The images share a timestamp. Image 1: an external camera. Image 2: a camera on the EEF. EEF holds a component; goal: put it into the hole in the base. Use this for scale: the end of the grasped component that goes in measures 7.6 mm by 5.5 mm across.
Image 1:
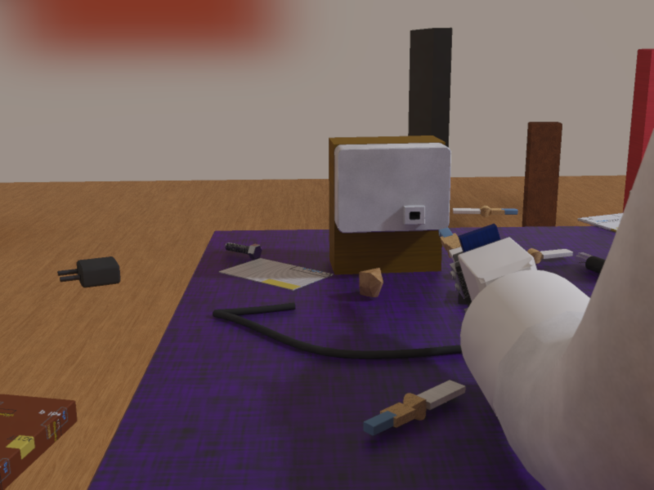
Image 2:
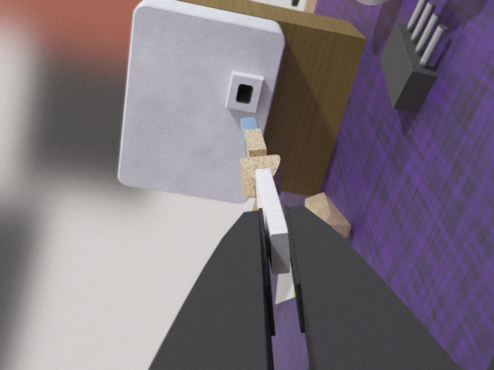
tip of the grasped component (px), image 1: [443, 231]
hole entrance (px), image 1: [414, 215]
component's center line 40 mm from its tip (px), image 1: [456, 249]
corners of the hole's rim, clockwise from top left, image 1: [409, 211], [420, 211], [419, 219], [409, 219]
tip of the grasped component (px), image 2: [248, 127]
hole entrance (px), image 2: [244, 94]
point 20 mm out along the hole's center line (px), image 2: [245, 108]
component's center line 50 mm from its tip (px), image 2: [267, 202]
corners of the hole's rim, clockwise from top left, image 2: [239, 83], [253, 86], [249, 103], [235, 101]
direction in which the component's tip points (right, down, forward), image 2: [-0.10, -0.50, 0.86]
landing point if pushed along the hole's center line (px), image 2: [244, 75]
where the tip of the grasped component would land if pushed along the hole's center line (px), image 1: [425, 213]
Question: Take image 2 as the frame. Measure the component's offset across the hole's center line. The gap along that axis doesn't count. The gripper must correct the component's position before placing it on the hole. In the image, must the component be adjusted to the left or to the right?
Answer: To the left
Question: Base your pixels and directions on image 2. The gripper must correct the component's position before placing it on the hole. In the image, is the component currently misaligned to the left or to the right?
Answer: To the right
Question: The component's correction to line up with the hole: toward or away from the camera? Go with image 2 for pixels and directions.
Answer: Away
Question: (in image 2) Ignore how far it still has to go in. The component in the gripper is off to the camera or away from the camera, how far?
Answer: To the camera, 8.9 mm.
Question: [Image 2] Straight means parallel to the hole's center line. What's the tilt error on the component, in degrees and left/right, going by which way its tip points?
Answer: 4° left
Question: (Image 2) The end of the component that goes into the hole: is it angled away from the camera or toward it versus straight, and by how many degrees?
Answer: Toward the camera, 2°
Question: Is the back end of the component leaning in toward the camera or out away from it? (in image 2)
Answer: away
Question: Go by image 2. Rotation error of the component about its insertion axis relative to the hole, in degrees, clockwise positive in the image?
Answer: -15
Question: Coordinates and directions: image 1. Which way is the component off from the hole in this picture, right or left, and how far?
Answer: Right, 8.8 mm
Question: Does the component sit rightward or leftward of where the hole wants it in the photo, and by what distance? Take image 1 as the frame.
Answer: Rightward, 8.8 mm
